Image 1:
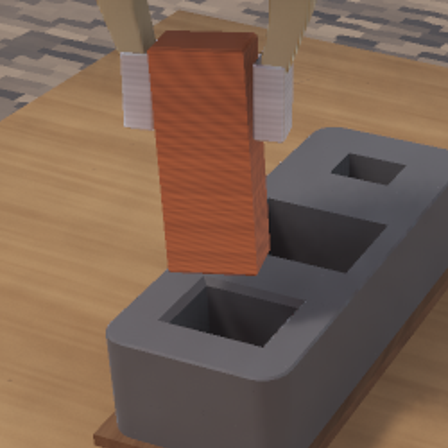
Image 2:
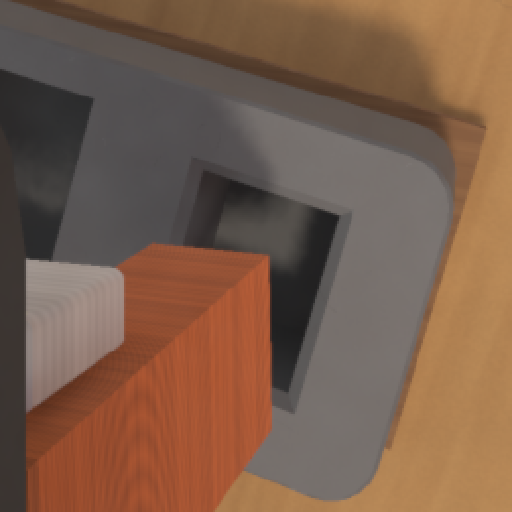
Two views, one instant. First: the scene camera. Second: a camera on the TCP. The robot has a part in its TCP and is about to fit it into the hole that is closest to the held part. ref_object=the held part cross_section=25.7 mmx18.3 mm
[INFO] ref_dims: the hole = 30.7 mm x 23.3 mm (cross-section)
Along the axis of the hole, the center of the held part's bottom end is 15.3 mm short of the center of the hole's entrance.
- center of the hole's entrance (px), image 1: (233, 310)
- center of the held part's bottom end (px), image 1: (220, 262)
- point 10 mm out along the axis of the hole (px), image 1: (231, 281)
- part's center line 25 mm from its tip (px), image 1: (213, 179)
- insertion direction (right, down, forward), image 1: [-0.03, 0.79, 0.61]
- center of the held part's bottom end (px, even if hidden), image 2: (212, 333)
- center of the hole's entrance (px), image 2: (242, 283)
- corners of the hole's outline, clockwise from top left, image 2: (200, 171), (338, 217), (286, 398), (152, 346)
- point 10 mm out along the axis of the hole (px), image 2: (228, 301)
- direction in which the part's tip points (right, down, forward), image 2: [0.40, -0.07, 0.92]
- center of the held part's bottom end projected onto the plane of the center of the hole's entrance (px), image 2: (235, 302)
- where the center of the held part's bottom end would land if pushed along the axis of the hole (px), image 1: (223, 307)

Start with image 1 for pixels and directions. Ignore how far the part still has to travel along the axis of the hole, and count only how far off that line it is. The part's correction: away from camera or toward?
Toward the camera.

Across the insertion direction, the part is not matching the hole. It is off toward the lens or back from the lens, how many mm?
Back from the lens, 2.0 mm.

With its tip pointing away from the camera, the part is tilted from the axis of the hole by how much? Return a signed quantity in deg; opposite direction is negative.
-7.7

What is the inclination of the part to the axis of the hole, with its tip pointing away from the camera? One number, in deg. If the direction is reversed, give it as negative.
-7.7

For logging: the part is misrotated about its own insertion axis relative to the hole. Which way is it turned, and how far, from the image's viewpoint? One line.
counterclockwise 15.9 degrees

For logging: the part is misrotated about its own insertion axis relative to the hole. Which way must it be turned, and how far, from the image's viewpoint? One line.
clockwise 15.9 degrees

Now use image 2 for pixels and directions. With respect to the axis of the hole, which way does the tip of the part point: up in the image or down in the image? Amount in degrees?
2.4° up

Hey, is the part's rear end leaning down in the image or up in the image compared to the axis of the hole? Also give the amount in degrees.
2.4° down
